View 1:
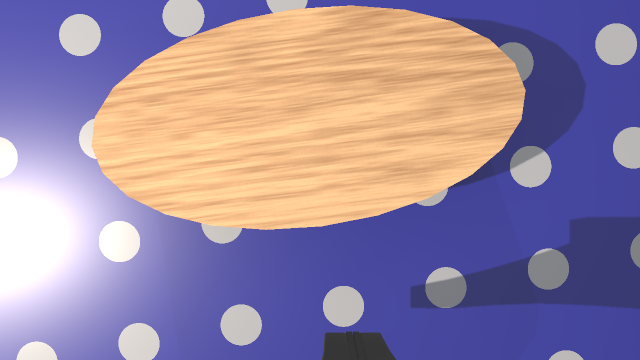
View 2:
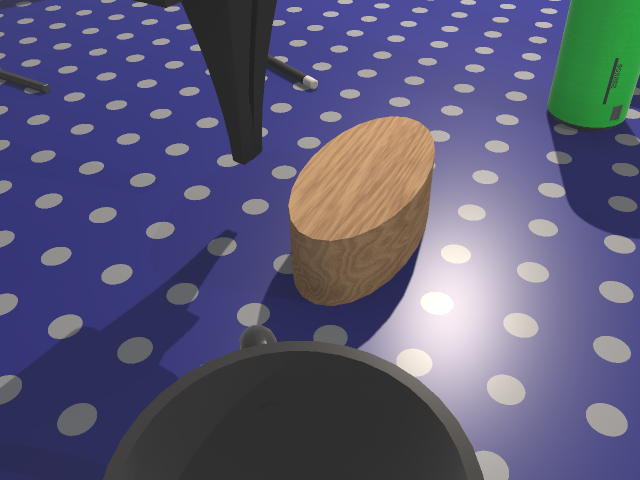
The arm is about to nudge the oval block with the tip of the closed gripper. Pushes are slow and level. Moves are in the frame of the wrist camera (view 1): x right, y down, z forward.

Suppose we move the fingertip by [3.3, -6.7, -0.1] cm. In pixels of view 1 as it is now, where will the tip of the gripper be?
[461, 123]

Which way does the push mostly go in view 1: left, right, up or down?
up

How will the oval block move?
It slides, and turns counterclockwise by about 20° (seen from above).
